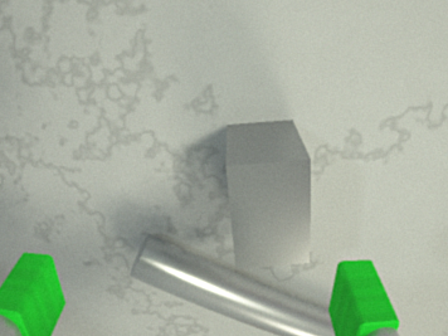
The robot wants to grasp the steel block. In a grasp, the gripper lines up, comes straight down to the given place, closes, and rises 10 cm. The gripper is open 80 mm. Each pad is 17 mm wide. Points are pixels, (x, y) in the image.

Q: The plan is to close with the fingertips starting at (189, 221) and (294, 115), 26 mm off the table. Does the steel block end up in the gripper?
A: No
